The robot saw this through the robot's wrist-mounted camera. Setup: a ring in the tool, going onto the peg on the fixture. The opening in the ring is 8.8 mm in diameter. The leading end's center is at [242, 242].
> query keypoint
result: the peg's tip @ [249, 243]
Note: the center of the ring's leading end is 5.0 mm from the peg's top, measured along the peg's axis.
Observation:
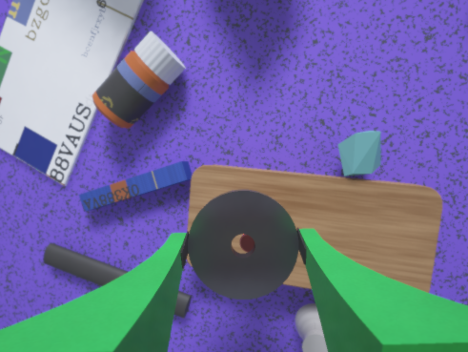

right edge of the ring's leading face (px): [296, 242]
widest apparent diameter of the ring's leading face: 106 px
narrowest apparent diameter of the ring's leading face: 103 px
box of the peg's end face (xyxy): [240, 234, 258, 251]
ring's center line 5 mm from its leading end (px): [243, 245]
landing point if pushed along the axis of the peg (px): [245, 239]
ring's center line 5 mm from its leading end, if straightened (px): [240, 245]
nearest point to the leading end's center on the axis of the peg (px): [247, 246]
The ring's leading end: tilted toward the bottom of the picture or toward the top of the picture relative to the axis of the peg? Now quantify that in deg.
1 degree up
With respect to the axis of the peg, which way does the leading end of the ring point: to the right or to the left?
left
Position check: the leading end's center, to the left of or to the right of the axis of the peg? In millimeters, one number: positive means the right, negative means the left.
-1.6
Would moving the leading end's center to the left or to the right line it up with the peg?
right
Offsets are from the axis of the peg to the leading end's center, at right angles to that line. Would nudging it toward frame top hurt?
Yes
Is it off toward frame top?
Yes
